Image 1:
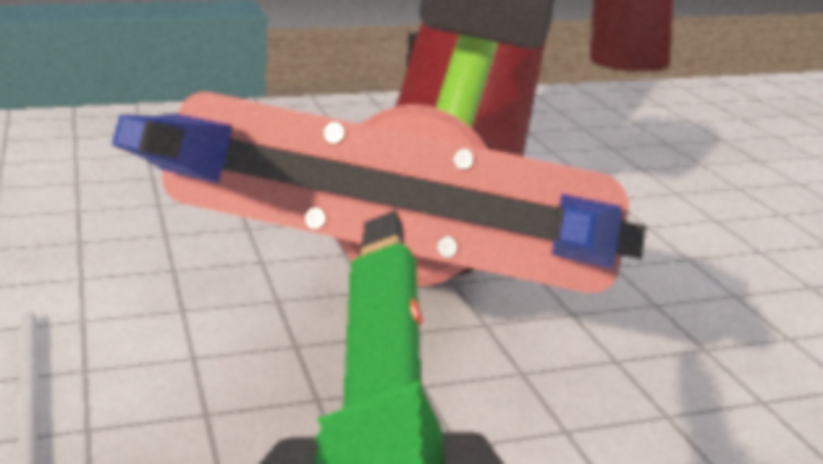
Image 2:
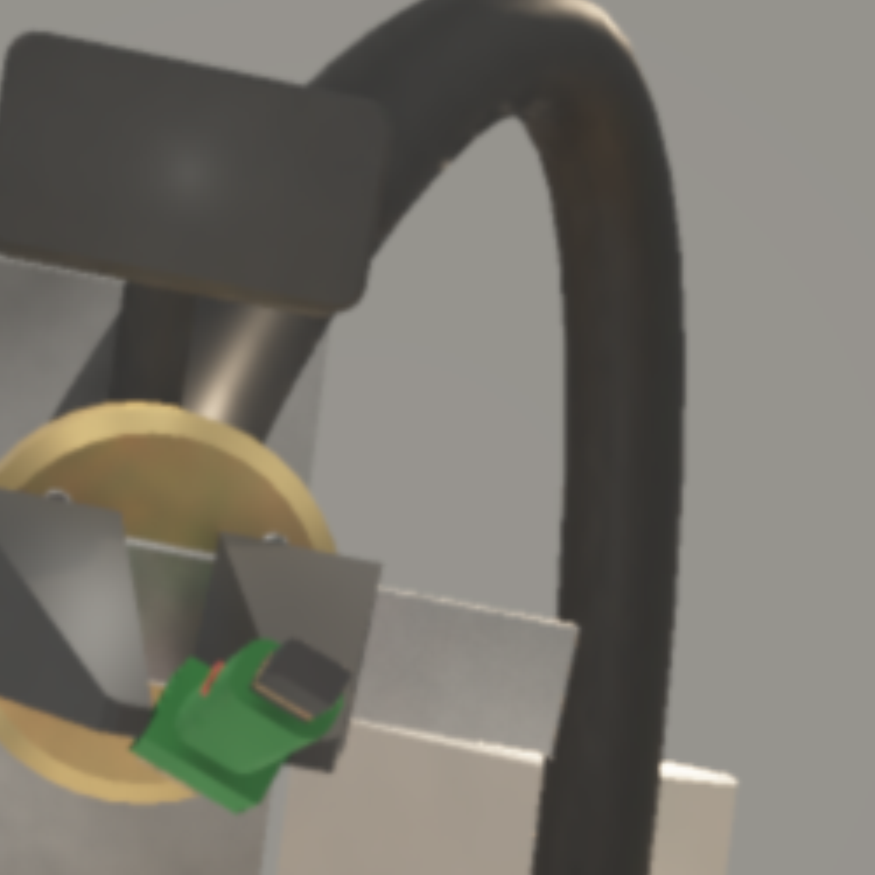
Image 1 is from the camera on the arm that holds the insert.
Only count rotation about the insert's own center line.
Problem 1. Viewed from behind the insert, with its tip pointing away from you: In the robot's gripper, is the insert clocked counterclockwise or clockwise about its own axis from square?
Counterclockwise

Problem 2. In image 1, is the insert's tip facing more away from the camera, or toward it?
Away

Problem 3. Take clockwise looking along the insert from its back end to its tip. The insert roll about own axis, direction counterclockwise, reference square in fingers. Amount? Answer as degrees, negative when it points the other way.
21

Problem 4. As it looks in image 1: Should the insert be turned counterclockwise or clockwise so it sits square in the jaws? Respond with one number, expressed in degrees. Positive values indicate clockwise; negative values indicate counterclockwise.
21

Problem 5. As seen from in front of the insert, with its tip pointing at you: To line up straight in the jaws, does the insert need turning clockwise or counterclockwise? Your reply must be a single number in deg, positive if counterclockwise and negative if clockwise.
21
